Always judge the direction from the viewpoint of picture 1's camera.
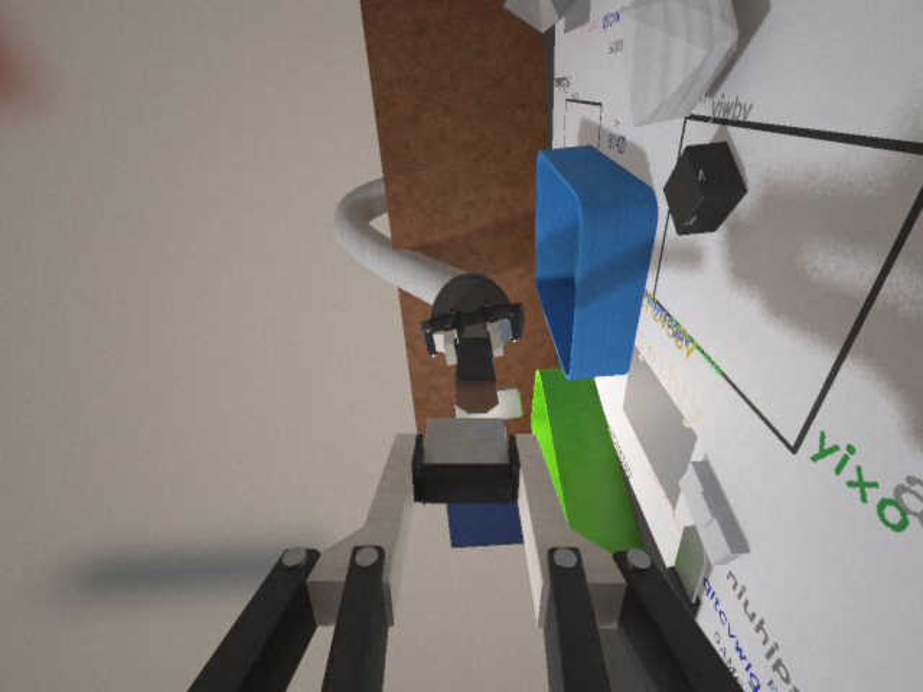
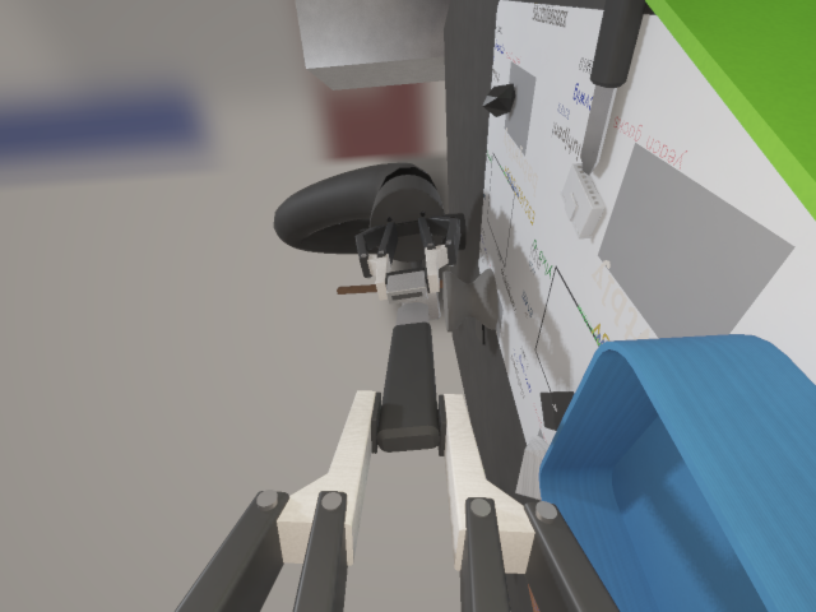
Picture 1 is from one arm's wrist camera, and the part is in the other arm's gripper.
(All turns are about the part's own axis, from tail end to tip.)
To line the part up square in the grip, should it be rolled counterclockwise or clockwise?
Counterclockwise

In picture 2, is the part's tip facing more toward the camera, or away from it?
Away
